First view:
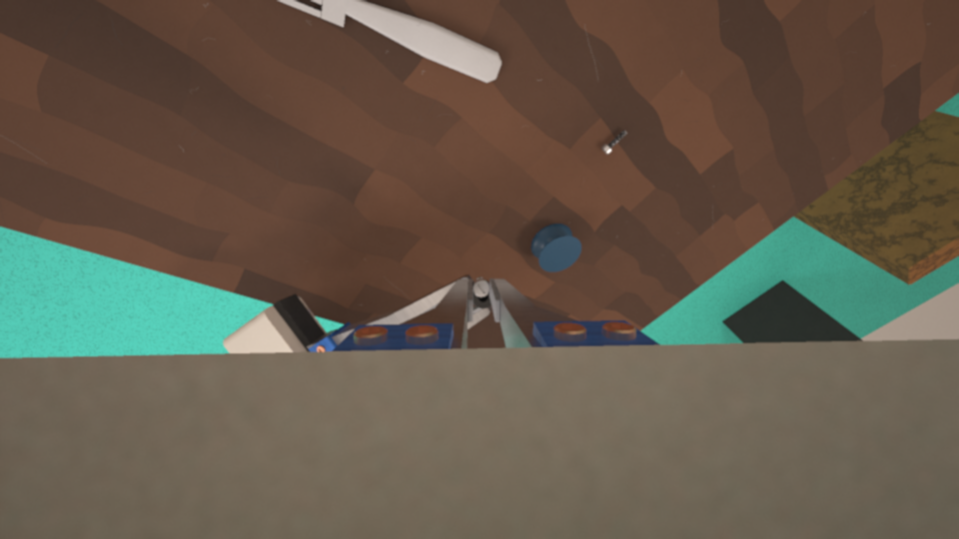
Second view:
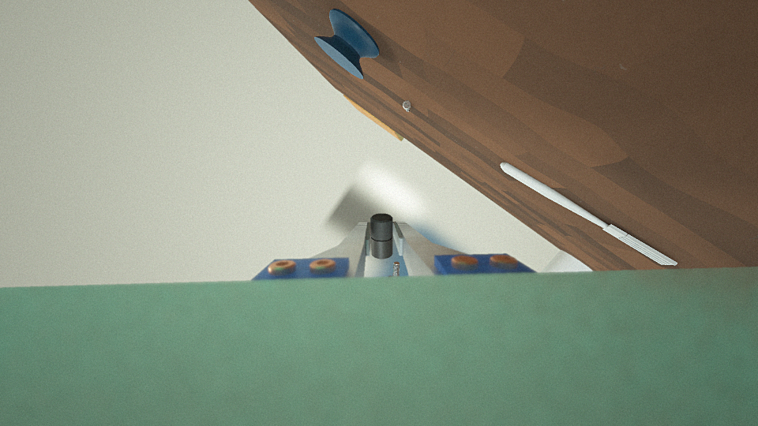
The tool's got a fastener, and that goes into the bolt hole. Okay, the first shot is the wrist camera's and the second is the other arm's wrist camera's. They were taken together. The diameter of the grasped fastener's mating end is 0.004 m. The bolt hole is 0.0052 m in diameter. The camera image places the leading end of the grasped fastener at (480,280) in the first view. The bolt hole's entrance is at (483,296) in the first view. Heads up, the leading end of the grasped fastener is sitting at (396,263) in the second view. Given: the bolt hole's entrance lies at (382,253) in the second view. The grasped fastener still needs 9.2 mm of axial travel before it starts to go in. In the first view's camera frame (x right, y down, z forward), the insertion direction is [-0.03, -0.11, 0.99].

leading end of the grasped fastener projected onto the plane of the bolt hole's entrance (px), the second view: (396,250)
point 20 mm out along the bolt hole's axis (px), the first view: (484,304)
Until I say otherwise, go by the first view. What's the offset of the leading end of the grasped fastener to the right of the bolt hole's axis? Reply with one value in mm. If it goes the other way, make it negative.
-2
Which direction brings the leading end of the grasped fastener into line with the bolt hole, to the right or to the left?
right
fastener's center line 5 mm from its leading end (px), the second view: (396,269)
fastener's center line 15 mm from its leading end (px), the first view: (481,286)
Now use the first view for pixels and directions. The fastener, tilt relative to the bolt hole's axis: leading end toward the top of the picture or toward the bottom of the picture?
up
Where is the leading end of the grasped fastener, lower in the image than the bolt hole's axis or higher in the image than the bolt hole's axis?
higher
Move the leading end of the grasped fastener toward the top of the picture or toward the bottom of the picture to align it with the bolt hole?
down
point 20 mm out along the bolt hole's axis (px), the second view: (382,281)
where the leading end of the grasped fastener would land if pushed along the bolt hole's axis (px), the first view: (479,278)
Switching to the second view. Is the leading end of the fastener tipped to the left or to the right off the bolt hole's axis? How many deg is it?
right, 2°
